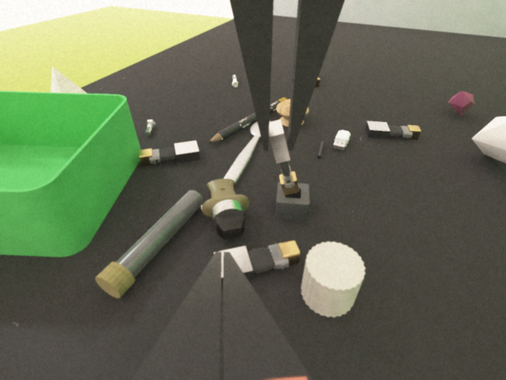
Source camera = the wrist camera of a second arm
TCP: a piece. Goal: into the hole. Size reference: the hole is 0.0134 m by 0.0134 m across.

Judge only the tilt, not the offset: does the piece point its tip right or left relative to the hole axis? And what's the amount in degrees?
15 deg right
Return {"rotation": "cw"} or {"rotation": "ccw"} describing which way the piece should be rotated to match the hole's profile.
{"rotation": "cw"}
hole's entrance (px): [293, 192]
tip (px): [290, 189]
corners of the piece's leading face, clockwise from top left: [282, 186], [296, 183], [299, 192], [284, 195]
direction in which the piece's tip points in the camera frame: [0.25, 0.75, 0.61]
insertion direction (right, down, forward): [-0.02, 0.77, 0.64]
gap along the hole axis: 0.22 cm
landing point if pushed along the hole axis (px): [290, 191]
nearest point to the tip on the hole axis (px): [293, 190]
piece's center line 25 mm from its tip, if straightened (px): [293, 164]
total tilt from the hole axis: 15 deg
